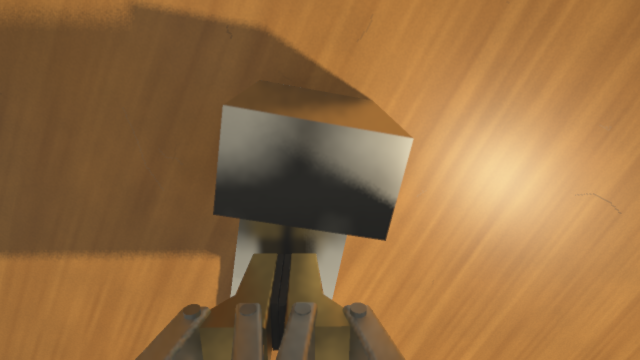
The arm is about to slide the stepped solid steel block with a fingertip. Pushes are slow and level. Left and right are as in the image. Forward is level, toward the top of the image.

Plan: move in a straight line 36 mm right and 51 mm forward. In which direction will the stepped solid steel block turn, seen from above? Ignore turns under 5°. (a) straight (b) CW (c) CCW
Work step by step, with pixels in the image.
The push goes from (285, 274) to (393, 135).
In the image, it goes mostly up.
The center of mass is at (301, 191). Projected to the push's height, it's at (301, 185).
The push's line passes right of the center of mass.
Pushing up, right of the center of mass, turns it counterclockwise.
Answer: c

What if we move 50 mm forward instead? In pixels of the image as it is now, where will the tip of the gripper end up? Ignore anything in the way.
(280, 141)
